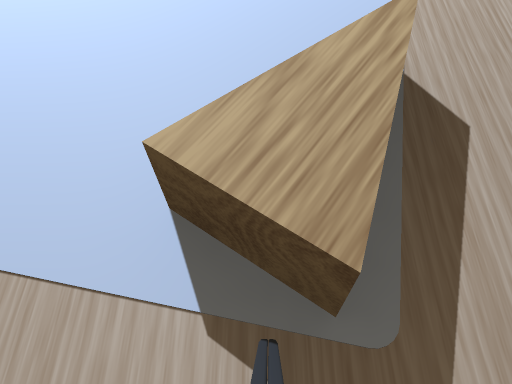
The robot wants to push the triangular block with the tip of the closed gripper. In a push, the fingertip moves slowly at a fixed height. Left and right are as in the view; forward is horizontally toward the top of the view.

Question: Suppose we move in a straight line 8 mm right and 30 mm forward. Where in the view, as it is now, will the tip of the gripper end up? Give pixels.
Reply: [292, 246]

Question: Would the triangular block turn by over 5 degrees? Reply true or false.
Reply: false
